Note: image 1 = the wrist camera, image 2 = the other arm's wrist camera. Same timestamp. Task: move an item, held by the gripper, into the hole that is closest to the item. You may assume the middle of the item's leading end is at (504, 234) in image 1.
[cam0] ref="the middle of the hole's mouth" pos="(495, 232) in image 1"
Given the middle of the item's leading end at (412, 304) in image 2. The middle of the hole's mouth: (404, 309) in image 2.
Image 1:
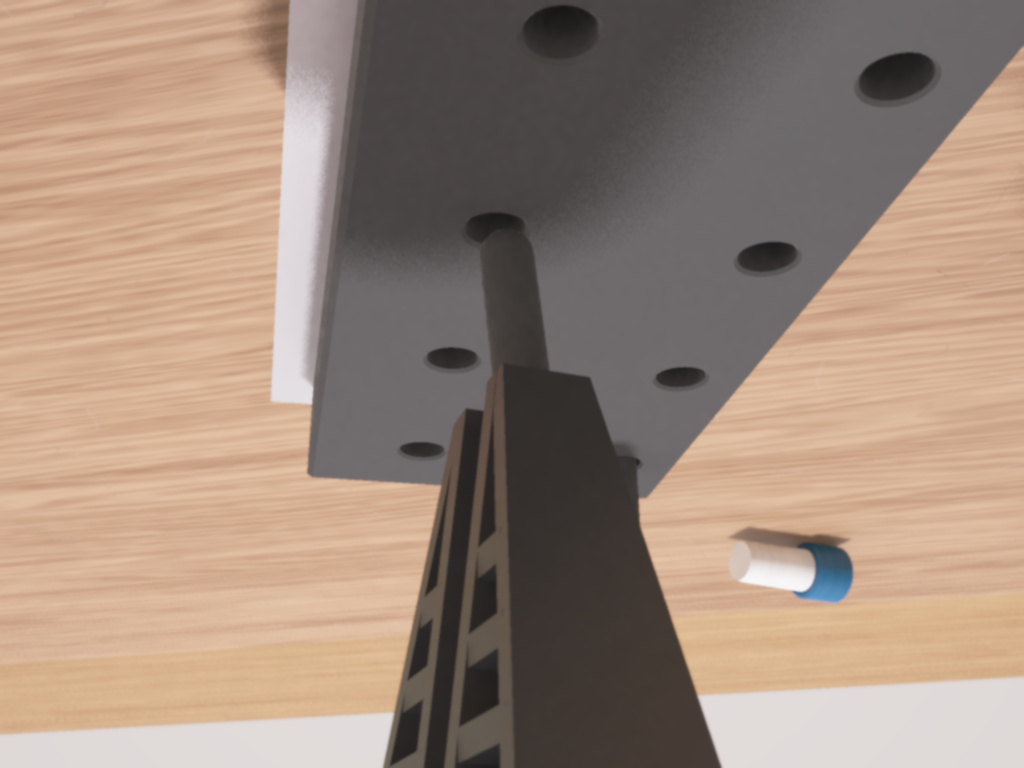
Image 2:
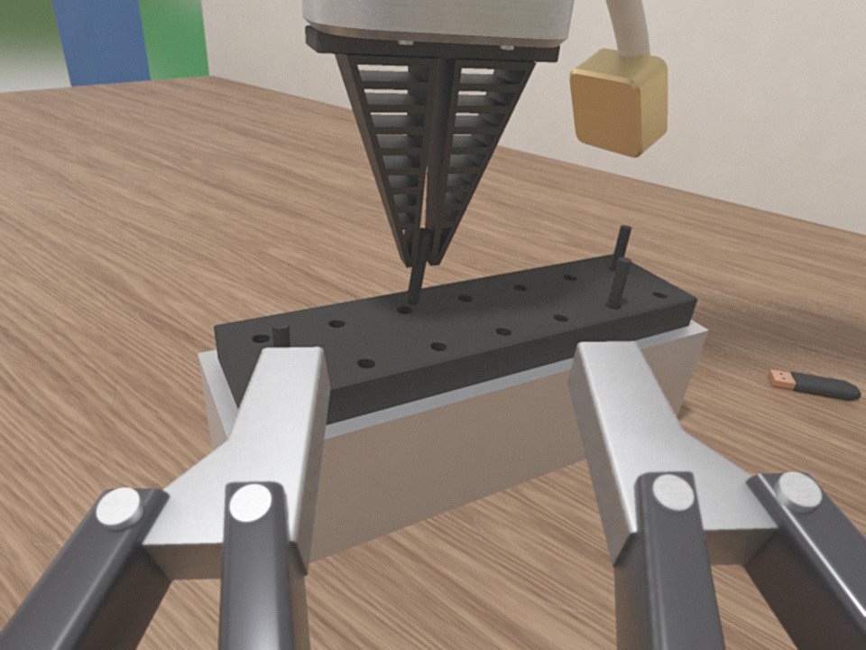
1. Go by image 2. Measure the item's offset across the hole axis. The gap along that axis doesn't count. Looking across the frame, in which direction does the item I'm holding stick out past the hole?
To the right.
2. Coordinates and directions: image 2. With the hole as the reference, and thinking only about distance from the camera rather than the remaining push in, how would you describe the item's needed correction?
Closer to the camera
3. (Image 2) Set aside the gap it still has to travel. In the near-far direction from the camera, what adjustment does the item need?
Move it nearer the camera.
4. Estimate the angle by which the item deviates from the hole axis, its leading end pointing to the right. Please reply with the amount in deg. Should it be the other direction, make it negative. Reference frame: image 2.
-6
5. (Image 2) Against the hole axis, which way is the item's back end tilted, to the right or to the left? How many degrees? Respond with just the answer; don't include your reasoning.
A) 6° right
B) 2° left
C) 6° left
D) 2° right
A
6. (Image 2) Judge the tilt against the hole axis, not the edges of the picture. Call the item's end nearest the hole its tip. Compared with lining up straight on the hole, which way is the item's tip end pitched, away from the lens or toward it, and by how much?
Away from the lens, 2°
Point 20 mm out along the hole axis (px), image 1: (495, 401)
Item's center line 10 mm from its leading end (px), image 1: (514, 316)
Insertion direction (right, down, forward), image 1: [-0.01, -0.90, 0.44]
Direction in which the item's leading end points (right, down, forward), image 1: [-0.10, -0.87, 0.48]
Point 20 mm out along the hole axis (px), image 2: (407, 267)
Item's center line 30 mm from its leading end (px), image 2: (423, 241)
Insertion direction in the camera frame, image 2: [-0.07, 0.86, 0.51]
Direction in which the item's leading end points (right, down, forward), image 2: [-0.17, 0.83, 0.54]
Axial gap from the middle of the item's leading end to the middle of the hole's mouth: 2.4 mm
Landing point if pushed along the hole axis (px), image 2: (411, 308)
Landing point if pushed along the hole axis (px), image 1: (504, 215)
